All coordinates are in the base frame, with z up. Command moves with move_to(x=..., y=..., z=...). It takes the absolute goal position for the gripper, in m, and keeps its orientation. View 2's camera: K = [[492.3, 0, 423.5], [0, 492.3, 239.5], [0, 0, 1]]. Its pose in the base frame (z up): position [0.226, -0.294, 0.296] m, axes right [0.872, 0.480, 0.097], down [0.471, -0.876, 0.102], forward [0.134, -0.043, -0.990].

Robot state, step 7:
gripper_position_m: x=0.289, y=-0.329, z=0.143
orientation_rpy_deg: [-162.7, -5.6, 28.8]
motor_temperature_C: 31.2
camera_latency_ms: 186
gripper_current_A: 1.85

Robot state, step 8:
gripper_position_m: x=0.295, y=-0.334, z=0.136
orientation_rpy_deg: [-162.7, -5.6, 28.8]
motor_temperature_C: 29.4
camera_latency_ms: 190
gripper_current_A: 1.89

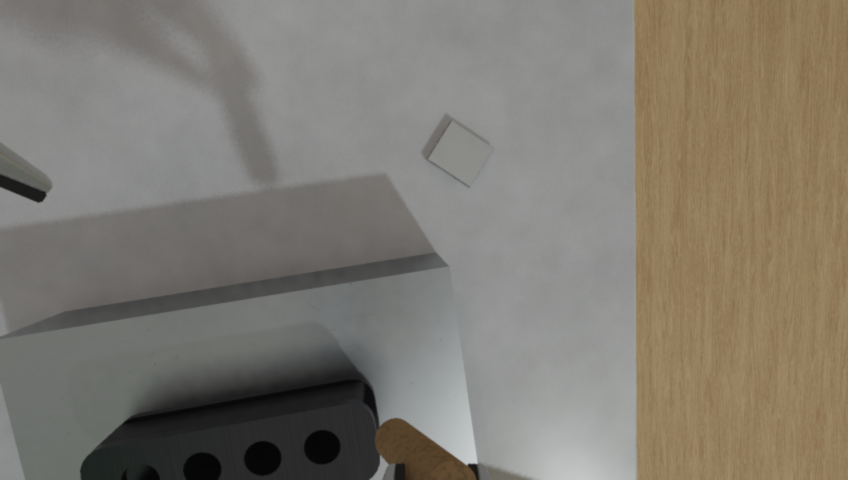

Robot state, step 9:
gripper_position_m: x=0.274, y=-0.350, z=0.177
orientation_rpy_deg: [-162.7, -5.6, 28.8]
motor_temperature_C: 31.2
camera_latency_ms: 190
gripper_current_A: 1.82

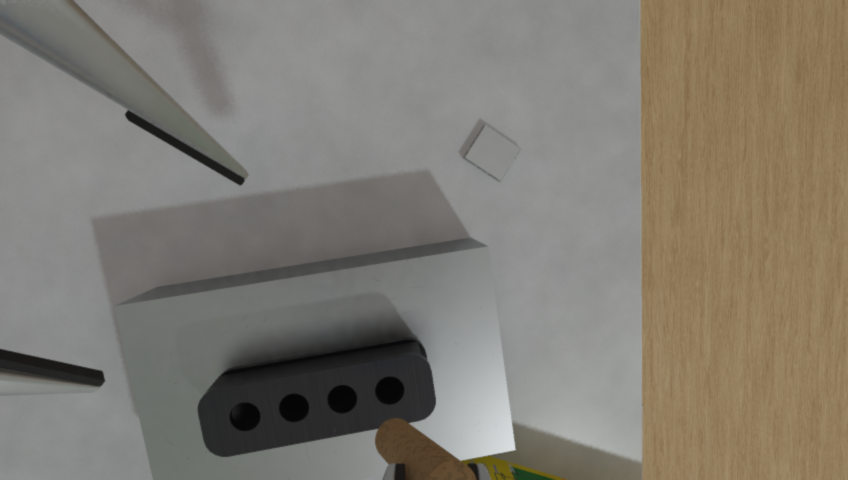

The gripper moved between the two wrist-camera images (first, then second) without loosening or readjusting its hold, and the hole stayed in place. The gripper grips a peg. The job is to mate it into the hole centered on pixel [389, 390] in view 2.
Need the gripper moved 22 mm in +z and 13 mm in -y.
move_to(x=0.274, y=-0.363, z=0.199)
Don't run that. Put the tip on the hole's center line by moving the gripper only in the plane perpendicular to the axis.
move_to(x=0.280, y=-0.360, z=0.177)
